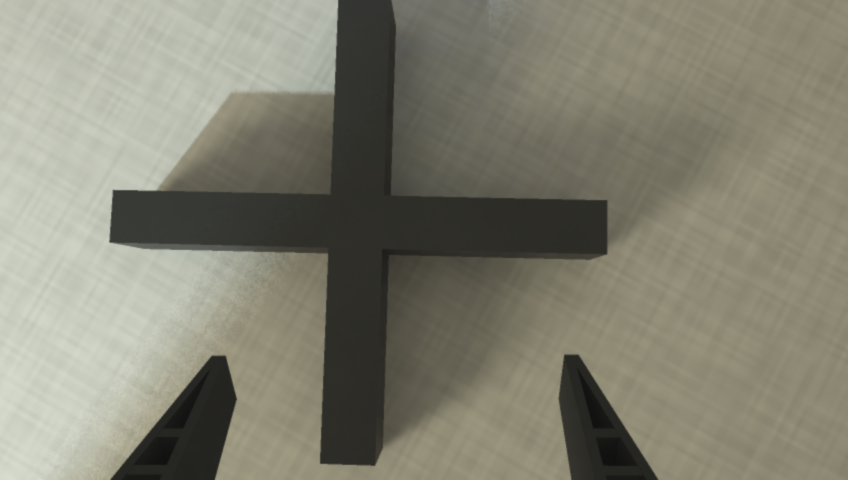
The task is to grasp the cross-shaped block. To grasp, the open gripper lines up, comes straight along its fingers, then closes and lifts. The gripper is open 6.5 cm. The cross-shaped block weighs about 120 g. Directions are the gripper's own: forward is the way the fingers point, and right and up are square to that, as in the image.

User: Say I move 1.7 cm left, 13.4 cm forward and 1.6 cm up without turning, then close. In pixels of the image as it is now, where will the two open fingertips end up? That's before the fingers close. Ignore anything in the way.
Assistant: [272, 62] and [460, 59]

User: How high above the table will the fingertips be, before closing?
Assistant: 1.3 cm

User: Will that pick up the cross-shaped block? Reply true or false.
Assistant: true

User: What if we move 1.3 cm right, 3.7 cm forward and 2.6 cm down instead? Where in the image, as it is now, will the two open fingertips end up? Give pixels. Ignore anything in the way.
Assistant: [332, 344] and [581, 343]

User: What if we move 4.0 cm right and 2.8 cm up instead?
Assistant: [428, 262] and [809, 259]
